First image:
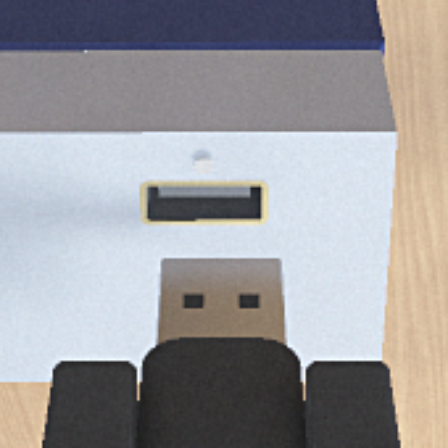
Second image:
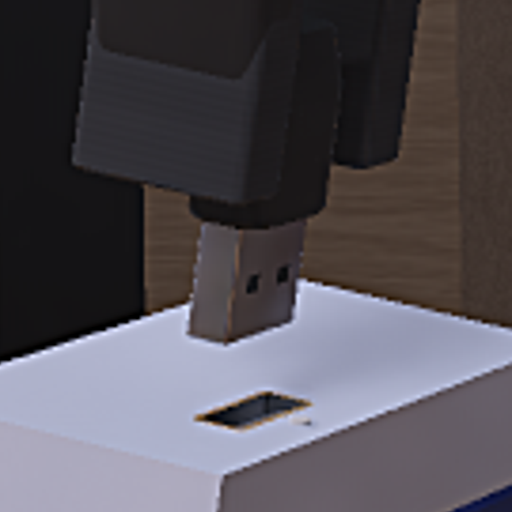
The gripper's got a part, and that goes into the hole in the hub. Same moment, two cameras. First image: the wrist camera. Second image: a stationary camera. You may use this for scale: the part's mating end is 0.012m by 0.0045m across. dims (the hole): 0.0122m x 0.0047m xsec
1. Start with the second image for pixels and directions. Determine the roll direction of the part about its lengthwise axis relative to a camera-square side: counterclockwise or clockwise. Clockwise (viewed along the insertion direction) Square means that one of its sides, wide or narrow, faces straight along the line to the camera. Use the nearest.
clockwise
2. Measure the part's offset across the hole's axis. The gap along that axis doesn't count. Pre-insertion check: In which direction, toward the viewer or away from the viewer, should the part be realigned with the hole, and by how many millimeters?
Away from the viewer, 0.7 mm
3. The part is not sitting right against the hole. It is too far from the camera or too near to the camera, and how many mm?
Too near to the camera, by 0.7 mm.
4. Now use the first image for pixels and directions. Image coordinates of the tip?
[221, 274]
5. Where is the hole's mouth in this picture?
[204, 202]
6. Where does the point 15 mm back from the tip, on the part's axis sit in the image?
[221, 400]
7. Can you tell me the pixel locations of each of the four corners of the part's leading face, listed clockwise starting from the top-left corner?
[160, 256], [281, 256], [281, 291], [161, 291]
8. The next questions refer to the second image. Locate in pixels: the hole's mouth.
[253, 411]
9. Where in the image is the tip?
[239, 330]
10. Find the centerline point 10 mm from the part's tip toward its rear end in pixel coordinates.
[253, 232]
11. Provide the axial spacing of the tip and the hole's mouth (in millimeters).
8.3 mm
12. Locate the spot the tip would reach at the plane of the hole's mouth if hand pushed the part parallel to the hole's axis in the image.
[228, 411]
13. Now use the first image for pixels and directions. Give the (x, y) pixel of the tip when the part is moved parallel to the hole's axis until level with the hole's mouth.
[221, 215]
